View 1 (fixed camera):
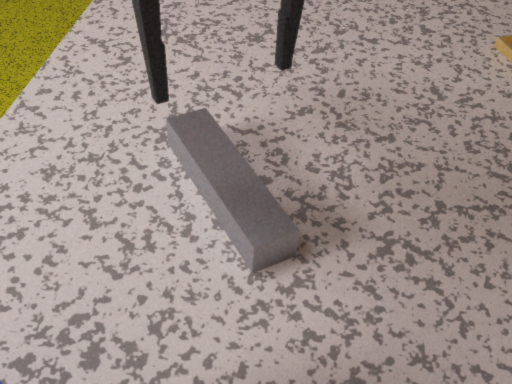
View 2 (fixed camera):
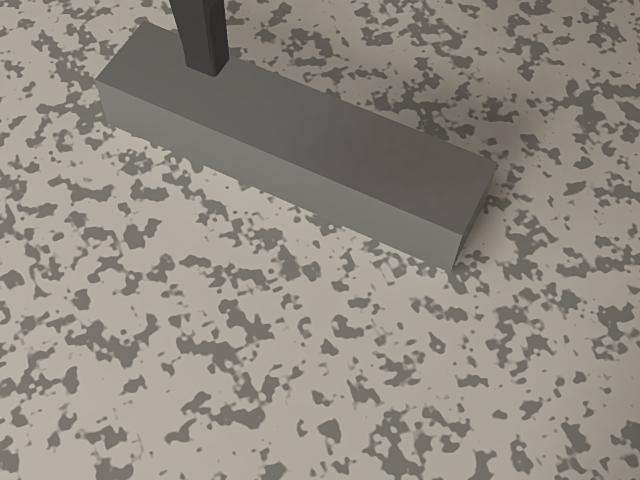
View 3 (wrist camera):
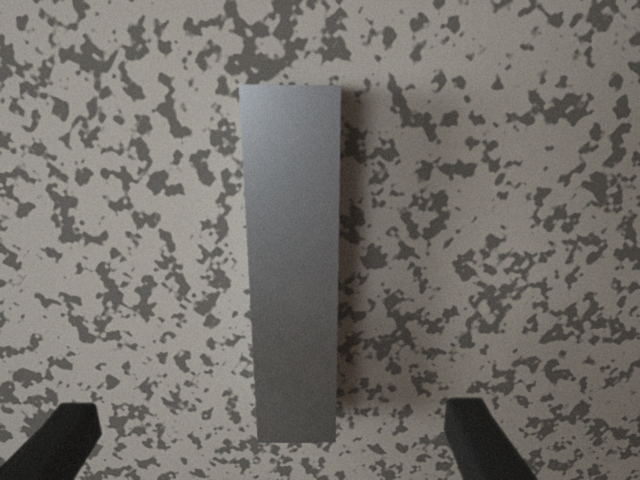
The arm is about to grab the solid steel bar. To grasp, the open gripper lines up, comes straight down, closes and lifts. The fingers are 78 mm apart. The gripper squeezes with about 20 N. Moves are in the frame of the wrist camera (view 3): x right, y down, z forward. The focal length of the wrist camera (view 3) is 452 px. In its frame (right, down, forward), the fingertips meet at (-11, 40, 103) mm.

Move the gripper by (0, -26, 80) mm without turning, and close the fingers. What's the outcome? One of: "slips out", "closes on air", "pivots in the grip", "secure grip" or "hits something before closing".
secure grip

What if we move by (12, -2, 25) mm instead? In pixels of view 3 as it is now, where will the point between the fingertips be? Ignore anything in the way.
(324, 376)

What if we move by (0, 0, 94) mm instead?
(295, 331)
